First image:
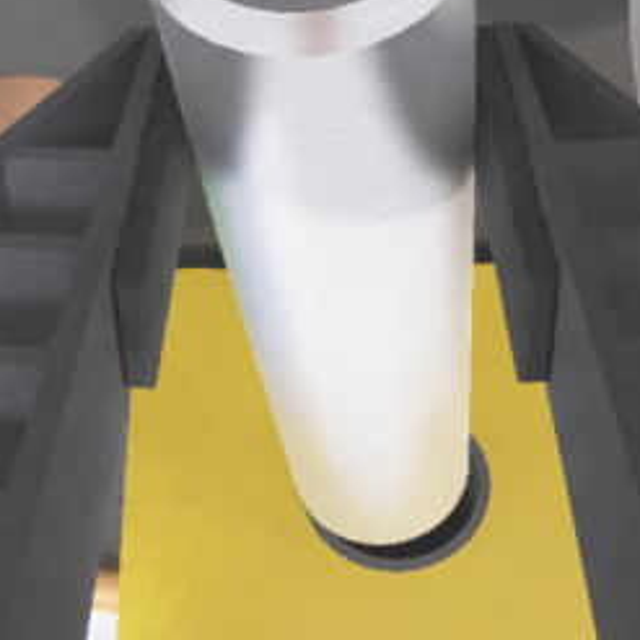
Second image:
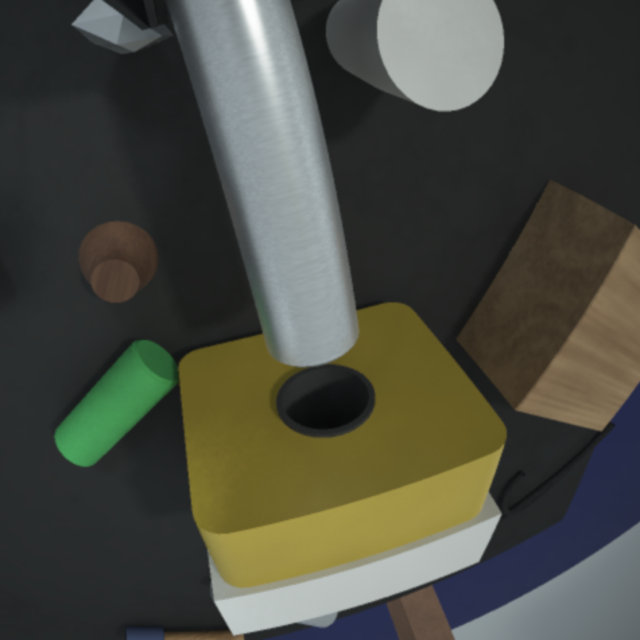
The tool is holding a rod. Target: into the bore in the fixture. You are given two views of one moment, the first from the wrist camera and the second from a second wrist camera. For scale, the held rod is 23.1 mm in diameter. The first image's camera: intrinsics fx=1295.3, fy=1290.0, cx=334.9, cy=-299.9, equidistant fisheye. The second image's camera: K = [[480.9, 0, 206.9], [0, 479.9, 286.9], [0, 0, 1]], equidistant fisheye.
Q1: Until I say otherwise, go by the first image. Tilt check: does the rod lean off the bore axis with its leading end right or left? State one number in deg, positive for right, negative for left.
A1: 4

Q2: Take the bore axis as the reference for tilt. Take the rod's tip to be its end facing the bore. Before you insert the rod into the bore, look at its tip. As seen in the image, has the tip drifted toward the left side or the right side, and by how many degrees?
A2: The right side, 4 degrees

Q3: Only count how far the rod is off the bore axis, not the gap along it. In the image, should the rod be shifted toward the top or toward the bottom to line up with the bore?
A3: Toward the top

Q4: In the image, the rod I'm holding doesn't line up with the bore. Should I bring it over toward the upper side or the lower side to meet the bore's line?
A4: upper

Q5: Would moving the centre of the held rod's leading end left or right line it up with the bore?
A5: Right

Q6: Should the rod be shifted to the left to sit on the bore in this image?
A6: No

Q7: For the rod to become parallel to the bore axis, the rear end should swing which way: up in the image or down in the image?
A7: Down

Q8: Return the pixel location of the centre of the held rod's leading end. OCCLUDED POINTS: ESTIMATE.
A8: (381, 470)

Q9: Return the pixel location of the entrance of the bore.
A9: (396, 483)

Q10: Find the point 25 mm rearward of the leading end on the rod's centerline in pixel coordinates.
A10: (371, 404)

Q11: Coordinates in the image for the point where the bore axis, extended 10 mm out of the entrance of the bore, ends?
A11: (399, 466)

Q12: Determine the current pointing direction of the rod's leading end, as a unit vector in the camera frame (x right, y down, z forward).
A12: [0.07, 0.80, 0.59]

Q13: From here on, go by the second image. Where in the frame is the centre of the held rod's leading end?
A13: (313, 342)

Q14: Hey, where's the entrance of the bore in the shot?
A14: (325, 397)

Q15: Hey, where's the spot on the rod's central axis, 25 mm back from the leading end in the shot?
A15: (294, 252)

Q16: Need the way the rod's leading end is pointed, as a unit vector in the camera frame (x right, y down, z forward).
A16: [0.28, 0.86, 0.43]

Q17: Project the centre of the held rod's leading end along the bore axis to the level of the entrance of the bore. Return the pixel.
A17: (319, 410)

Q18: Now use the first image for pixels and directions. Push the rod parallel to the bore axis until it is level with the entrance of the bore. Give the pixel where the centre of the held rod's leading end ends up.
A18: (377, 511)

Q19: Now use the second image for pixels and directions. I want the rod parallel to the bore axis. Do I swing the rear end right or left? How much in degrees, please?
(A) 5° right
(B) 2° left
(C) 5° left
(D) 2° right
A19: A

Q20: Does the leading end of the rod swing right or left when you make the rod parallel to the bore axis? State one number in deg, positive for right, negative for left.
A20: -5
